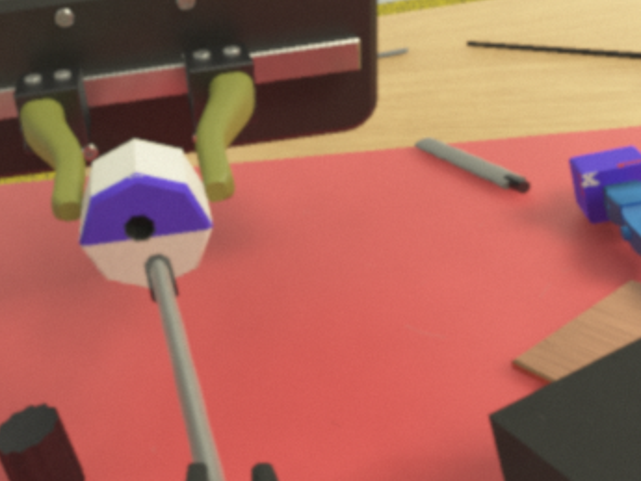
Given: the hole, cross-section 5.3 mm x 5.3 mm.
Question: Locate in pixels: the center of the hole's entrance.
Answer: [139, 228]

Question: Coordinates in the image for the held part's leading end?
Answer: [157, 264]

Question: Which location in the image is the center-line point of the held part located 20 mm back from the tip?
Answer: [176, 340]

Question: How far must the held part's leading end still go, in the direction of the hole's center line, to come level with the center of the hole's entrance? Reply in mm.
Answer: 12.2 mm

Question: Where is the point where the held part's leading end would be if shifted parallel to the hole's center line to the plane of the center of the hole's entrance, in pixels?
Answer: [154, 226]

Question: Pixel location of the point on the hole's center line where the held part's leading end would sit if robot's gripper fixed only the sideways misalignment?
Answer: [141, 266]

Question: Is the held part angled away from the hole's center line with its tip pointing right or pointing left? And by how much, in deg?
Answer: 5.0° left

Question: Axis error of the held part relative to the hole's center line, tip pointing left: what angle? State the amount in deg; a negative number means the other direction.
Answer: 5.0

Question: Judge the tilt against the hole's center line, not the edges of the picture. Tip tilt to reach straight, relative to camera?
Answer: 1.5° toward the camera.

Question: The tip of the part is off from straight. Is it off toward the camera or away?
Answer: away

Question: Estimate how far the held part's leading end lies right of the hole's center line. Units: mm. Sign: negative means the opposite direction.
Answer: 2.7

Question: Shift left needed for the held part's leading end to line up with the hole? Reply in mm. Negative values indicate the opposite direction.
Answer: 2.7
